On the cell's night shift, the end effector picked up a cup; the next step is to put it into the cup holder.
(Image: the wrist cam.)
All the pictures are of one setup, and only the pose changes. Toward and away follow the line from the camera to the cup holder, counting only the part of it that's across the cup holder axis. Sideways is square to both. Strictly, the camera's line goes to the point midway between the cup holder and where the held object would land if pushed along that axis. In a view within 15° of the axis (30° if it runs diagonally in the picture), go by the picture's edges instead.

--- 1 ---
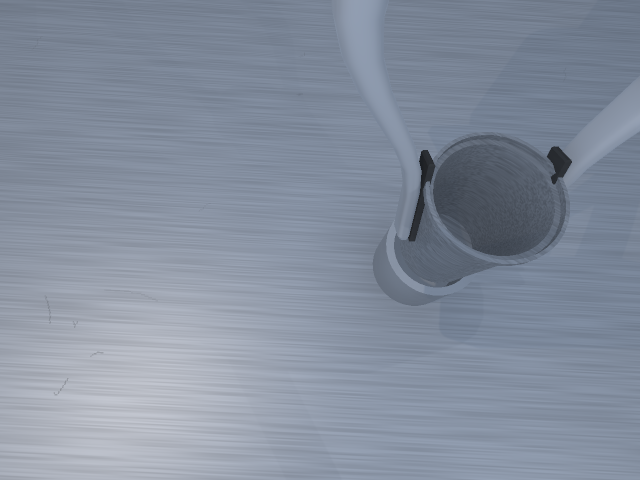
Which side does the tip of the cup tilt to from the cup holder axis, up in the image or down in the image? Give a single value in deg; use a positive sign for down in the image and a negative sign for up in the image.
1
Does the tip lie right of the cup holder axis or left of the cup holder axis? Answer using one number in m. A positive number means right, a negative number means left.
0.0004
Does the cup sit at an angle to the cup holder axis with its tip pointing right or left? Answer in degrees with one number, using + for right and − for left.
0
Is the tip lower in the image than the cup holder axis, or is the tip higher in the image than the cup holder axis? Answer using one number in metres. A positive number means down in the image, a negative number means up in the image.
0.0000
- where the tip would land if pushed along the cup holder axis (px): [434, 247]

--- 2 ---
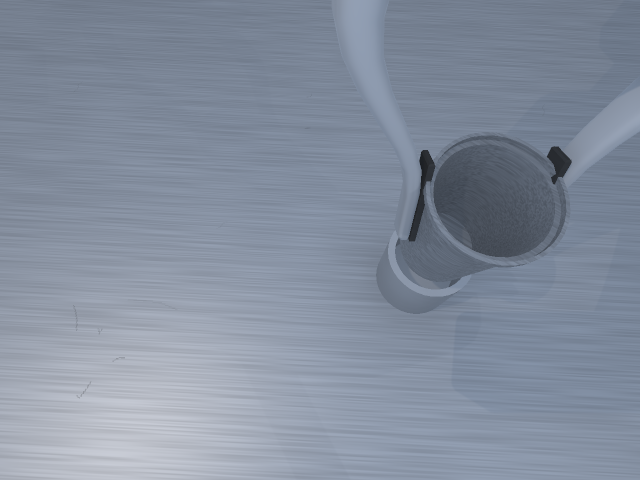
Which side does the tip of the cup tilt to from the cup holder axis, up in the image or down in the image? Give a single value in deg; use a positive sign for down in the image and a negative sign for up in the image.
-7
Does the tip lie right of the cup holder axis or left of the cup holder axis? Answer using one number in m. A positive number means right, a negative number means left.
-0.0032
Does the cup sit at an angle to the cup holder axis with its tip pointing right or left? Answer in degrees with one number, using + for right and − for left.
0
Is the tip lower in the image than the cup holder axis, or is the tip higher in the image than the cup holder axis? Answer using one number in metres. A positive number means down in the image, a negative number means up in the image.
0.0029
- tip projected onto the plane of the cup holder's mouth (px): [424, 261]

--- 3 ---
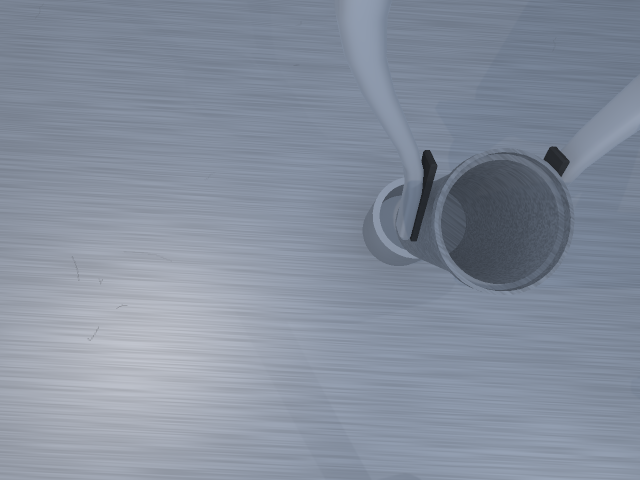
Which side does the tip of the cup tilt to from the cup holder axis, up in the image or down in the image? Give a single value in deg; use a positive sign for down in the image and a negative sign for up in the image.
-12
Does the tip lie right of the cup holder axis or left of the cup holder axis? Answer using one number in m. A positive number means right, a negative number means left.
0.0006
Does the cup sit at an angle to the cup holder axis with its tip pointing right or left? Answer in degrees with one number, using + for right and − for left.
-4
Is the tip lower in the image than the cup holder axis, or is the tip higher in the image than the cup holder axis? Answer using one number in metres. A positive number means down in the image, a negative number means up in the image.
0.0073
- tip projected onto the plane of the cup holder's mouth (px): [416, 233]

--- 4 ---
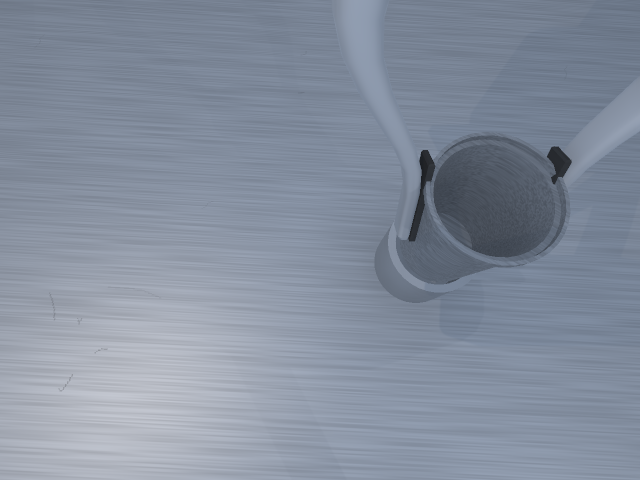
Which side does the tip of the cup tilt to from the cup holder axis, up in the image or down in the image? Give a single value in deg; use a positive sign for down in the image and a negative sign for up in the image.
0
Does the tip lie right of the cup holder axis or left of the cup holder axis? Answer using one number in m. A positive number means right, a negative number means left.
-0.0005
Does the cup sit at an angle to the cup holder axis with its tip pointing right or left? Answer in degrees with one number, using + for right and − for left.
0
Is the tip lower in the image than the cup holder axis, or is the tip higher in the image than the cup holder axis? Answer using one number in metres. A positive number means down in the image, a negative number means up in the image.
0.0009
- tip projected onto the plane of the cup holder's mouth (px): [434, 247]

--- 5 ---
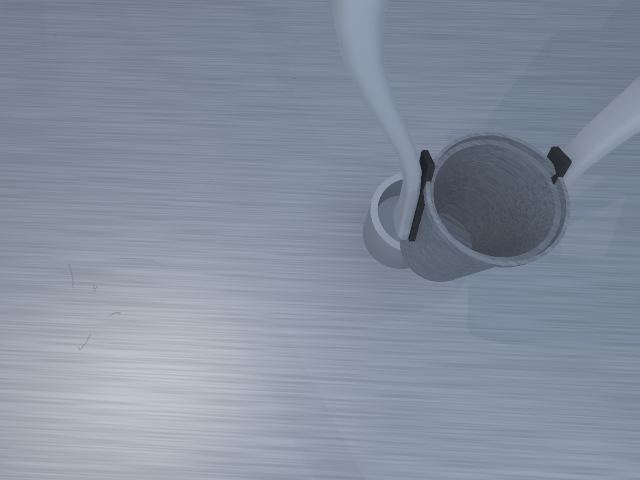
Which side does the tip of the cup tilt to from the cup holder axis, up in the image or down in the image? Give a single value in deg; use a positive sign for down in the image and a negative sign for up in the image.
1
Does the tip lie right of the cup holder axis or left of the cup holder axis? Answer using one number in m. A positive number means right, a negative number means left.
0.0046
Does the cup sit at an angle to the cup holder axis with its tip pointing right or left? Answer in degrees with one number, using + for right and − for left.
-2
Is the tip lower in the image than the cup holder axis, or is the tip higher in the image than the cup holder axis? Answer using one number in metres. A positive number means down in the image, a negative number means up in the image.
0.0177
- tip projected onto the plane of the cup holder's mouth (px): [428, 252]

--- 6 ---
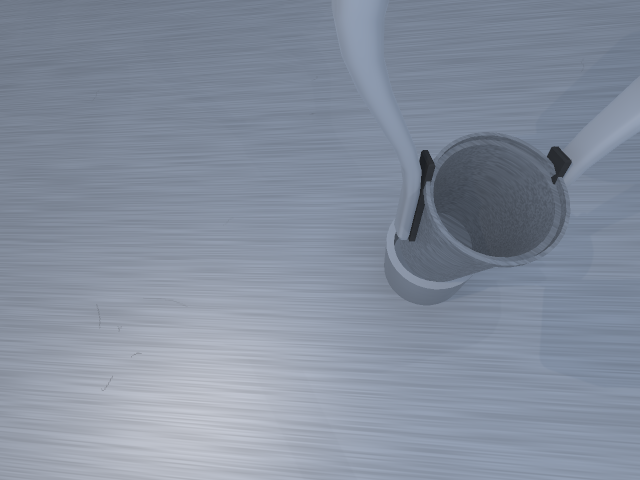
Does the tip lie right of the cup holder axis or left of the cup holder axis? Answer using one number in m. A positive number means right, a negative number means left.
0.0012
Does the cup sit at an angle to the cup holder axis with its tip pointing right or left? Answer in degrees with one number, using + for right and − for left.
-10
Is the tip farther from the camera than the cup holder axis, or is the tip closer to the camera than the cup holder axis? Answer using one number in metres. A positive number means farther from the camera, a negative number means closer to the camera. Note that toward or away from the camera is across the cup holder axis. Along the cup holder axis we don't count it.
-0.0018
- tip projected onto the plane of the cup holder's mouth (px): [435, 248]

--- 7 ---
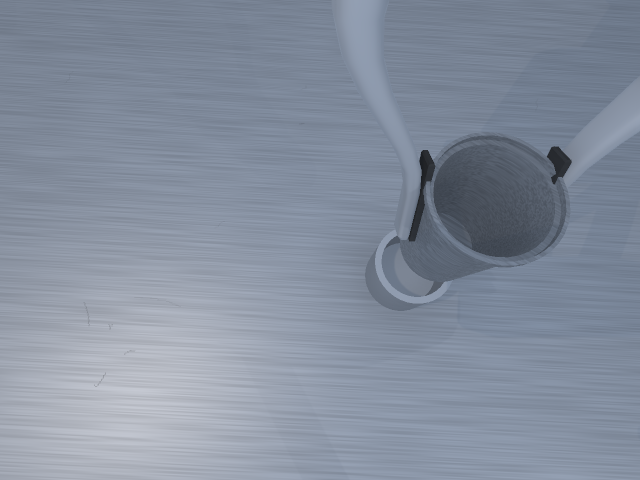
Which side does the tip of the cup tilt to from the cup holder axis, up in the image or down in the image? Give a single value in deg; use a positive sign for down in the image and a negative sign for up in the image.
0
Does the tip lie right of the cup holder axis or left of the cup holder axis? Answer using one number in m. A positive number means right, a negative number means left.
0.0000
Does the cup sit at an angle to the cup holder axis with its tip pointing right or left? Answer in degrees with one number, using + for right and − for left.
0
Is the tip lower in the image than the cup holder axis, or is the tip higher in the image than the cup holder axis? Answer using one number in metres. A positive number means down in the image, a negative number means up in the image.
0.0000
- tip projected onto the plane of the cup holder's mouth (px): [414, 263]

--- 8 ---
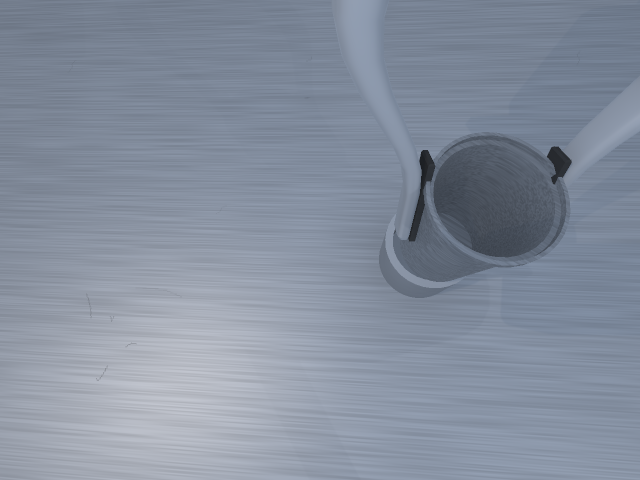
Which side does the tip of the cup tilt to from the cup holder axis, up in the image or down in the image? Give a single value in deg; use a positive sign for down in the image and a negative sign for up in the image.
1
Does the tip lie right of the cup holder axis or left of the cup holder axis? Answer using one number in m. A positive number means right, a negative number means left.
0.0002
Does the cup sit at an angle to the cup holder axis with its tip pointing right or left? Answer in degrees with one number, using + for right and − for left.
-6
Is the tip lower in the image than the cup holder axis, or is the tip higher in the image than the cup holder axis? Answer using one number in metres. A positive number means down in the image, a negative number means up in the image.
0.0030
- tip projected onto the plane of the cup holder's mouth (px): [432, 249]
